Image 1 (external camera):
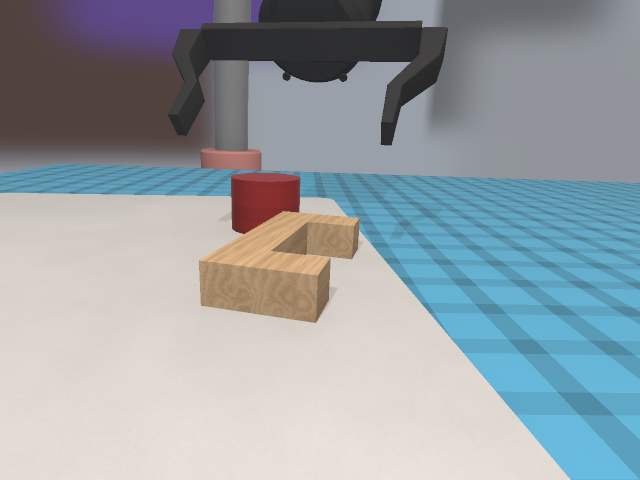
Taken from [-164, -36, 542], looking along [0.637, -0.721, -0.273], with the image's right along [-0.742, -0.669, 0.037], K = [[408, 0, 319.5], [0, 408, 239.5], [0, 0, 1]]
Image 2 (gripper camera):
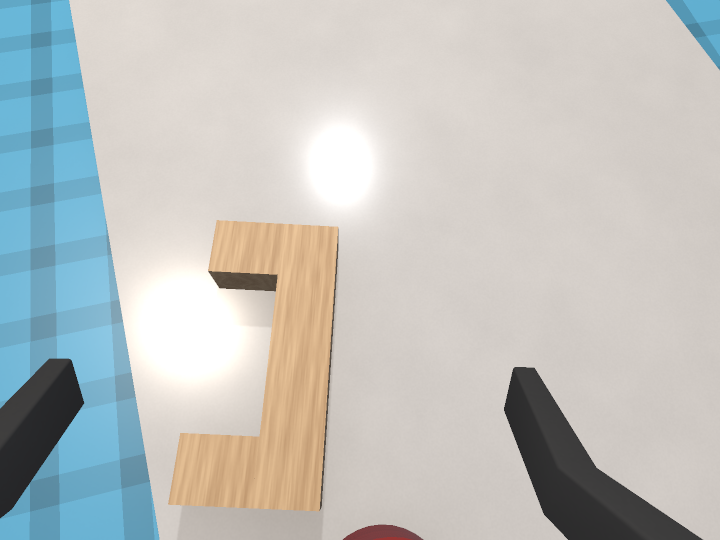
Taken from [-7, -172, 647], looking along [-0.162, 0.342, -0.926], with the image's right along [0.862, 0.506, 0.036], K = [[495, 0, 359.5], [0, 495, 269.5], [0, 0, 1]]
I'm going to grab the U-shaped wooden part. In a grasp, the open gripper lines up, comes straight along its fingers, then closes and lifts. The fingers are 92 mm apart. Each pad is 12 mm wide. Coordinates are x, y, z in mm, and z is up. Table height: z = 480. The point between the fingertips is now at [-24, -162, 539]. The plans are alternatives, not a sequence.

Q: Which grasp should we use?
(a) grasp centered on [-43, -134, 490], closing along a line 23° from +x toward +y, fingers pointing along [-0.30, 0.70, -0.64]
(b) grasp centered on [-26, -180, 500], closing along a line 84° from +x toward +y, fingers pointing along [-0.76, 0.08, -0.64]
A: (a)

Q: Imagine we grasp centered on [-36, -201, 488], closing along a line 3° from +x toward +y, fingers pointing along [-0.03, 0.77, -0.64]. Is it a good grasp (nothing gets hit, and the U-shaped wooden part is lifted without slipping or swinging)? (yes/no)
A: no

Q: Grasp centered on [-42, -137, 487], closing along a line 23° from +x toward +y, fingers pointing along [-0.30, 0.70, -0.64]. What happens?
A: It's held firmly, and lifts cleanly.
